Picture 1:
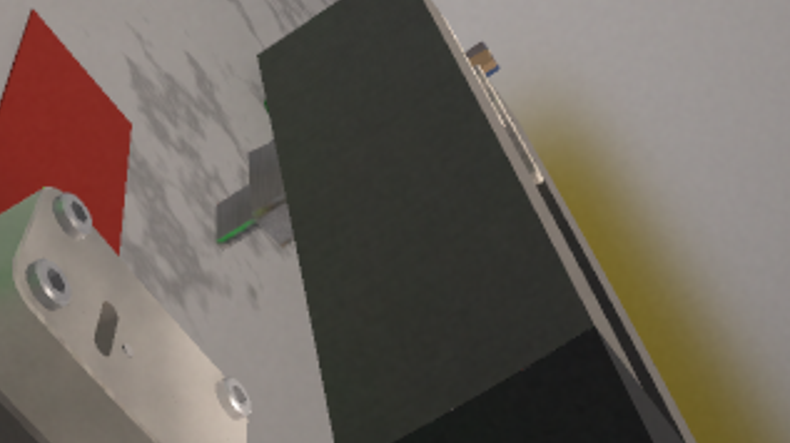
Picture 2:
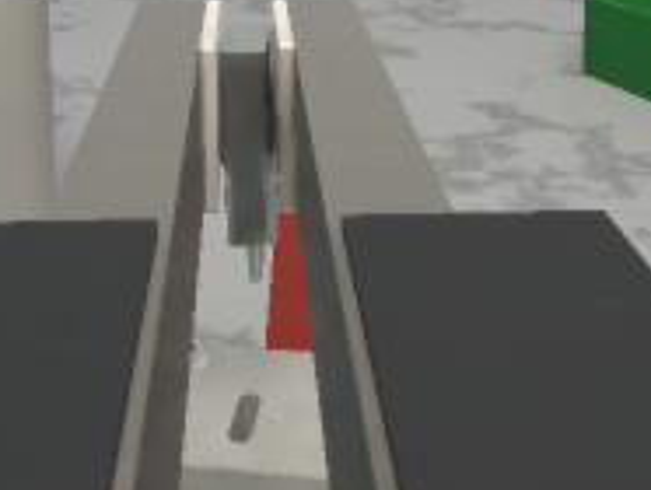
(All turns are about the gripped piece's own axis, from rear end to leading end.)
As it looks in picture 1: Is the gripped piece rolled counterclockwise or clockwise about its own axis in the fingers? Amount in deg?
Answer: Clockwise, 4 degrees
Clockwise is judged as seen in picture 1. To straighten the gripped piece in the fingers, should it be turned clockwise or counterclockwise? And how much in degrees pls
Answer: Counterclockwise, 4 degrees
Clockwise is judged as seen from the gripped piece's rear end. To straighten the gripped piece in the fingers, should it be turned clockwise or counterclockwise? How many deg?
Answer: Counterclockwise, 4 degrees
